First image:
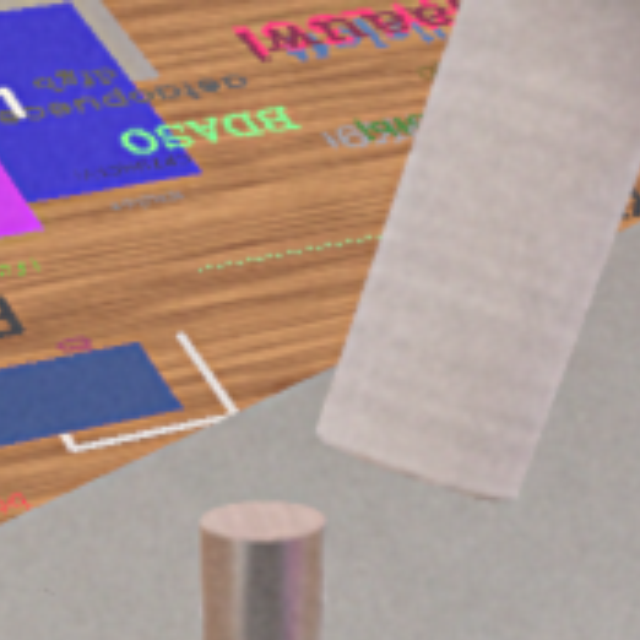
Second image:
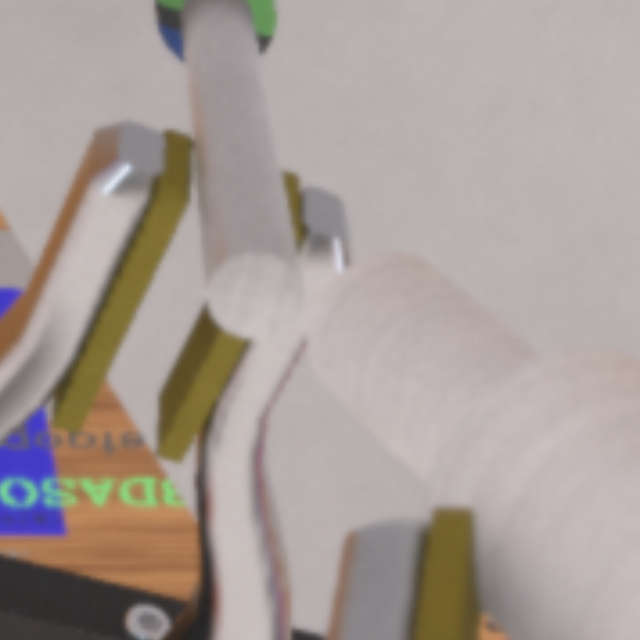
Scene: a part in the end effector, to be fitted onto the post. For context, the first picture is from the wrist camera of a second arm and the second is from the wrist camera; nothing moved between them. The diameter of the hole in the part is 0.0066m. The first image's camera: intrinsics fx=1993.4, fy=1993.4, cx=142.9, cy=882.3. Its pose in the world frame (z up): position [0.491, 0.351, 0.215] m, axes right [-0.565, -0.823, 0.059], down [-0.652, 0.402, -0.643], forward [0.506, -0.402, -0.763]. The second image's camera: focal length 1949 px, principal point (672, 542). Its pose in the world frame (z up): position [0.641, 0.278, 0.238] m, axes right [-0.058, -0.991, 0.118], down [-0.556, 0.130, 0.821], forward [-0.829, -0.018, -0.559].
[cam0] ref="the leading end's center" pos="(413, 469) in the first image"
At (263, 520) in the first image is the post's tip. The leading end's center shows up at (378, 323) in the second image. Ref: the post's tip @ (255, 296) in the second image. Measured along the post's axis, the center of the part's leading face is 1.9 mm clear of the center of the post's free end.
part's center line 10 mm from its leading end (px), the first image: (486, 265)
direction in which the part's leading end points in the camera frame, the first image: [-0.30, 0.90, 0.32]
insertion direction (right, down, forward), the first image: [0.02, 0.88, 0.47]
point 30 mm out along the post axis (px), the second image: (291, 553)
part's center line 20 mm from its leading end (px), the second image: (537, 467)
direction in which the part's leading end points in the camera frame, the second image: [-0.56, -0.49, 0.67]
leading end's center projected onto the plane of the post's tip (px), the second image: (374, 310)
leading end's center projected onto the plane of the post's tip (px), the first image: (412, 505)

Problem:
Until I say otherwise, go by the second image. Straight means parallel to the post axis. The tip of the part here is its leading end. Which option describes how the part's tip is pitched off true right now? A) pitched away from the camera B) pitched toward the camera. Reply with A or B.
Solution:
B

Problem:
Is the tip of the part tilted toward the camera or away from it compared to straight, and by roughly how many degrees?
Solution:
Toward the camera, 3°

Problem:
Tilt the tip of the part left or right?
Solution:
Right

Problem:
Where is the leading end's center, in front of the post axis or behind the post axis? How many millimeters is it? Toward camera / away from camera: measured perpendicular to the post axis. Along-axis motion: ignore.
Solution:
2.4 mm behind

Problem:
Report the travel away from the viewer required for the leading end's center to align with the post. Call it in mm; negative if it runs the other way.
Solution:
-2.4

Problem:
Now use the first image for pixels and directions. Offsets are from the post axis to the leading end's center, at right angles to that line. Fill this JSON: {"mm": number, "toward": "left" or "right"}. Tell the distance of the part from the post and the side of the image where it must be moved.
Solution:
{"mm": 7.3, "toward": "left"}
